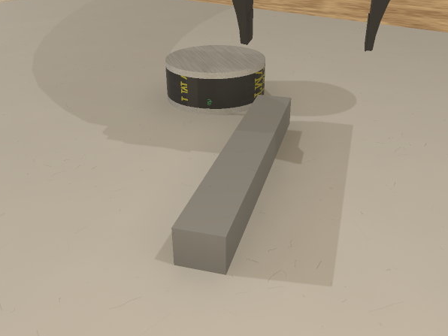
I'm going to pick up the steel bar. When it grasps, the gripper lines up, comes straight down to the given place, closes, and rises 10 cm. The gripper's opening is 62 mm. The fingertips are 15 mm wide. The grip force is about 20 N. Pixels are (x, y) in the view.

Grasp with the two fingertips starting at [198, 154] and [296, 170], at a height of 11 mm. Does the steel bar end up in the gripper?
Yes.
